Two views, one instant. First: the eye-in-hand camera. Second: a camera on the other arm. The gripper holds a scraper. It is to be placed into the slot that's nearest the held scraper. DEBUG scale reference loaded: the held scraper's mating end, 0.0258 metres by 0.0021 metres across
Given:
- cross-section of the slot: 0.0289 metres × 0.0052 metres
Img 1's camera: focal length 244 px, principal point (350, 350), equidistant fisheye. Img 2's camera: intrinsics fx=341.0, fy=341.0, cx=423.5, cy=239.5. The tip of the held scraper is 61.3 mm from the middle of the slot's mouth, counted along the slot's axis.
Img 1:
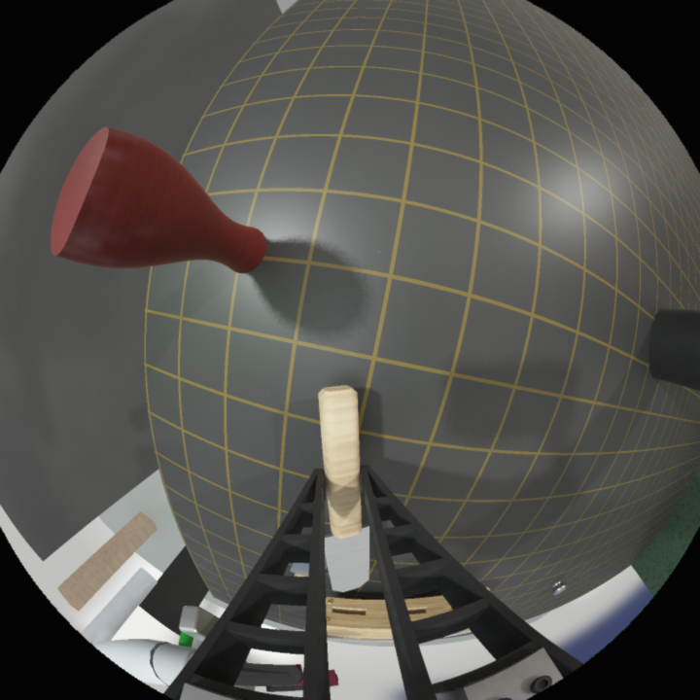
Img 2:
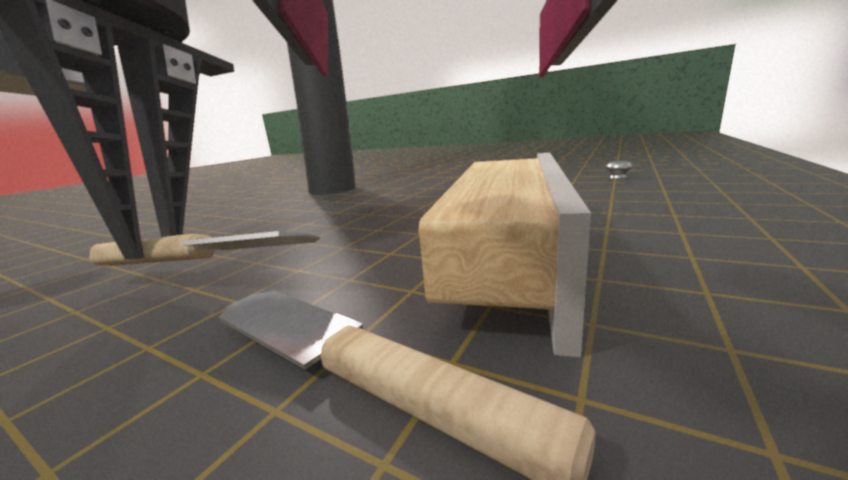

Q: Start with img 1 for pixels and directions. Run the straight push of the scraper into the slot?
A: No. Tilt the scraper's back end 4.6° nearer to the camera, pivoting on its leading end. Roll it 26.9° clockwise, as seen from its back end. Move the scraper 4.4 mm to the left and 4.1 mm further from the camera. Then push it straight in.
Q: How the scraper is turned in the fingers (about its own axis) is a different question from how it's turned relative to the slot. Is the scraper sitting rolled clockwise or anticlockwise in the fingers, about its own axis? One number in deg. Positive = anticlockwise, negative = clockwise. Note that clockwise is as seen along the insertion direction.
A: 16.1
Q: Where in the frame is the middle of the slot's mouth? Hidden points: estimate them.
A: (348, 611)
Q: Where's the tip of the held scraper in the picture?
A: (351, 589)
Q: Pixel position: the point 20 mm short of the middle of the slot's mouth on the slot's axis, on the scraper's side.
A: (347, 604)
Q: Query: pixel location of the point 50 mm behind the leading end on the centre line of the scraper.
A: (347, 549)
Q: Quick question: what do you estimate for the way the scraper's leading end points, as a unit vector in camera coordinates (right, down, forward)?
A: [0.04, 1.00, 0.07]
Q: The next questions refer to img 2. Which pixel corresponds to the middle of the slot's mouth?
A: (437, 246)
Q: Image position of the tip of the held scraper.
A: (312, 236)
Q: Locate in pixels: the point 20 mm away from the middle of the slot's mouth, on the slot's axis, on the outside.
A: (391, 246)
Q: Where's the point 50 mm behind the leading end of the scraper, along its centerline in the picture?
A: (229, 243)
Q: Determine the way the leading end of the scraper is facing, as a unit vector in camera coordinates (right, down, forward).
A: [0.95, -0.07, -0.31]
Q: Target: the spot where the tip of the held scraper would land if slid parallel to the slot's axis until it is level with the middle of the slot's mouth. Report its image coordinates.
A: (440, 235)
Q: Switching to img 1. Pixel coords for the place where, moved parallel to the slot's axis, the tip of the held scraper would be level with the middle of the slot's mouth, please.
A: (354, 614)
